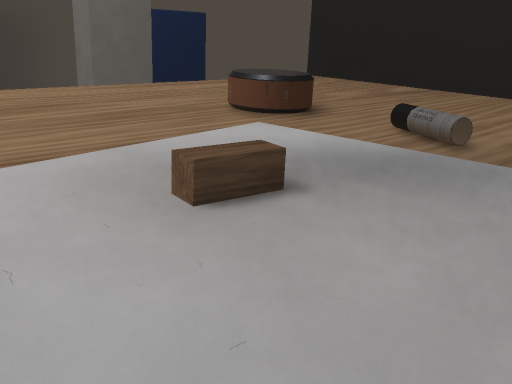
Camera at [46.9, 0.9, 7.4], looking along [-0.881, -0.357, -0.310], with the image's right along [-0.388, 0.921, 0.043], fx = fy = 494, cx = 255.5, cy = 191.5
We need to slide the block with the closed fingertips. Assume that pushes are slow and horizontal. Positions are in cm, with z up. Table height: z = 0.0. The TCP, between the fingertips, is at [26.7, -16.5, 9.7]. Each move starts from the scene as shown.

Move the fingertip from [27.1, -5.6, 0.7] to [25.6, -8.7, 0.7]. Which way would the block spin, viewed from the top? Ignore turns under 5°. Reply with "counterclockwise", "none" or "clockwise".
counterclockwise

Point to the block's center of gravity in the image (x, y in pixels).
[229, 170]

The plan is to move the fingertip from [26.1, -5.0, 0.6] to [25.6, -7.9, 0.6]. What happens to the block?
It slides, and turns counterclockwise by about 30° (seen from above).
